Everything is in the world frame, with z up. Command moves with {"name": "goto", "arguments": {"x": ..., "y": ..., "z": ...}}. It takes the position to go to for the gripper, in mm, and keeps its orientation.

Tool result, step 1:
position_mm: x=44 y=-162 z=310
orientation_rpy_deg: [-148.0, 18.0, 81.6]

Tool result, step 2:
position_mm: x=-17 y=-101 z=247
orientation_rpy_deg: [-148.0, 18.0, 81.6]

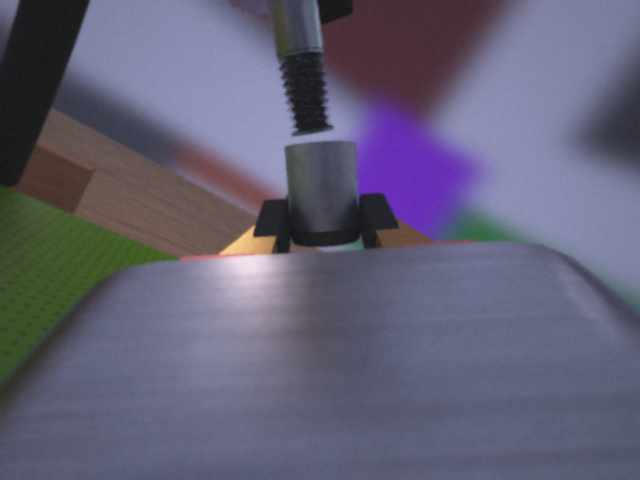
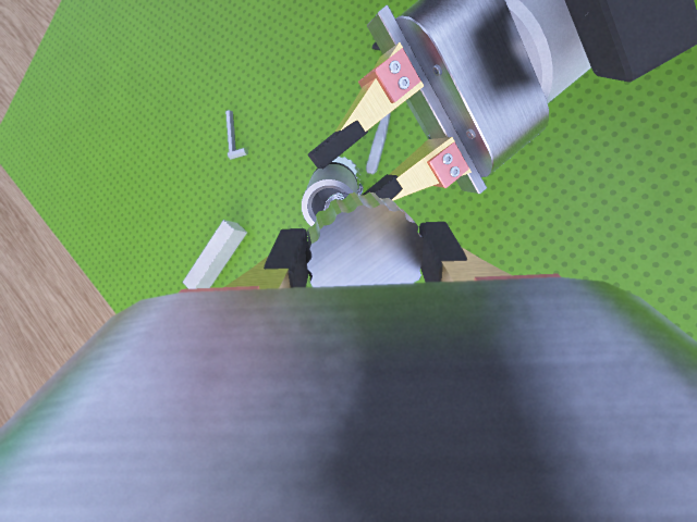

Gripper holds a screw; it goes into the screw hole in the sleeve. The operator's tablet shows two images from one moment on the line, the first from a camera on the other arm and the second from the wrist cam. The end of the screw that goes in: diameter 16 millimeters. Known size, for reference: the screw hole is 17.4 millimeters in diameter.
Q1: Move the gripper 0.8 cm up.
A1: {"name": "goto", "arguments": {"x": -17, "y": -101, "z": 255}}
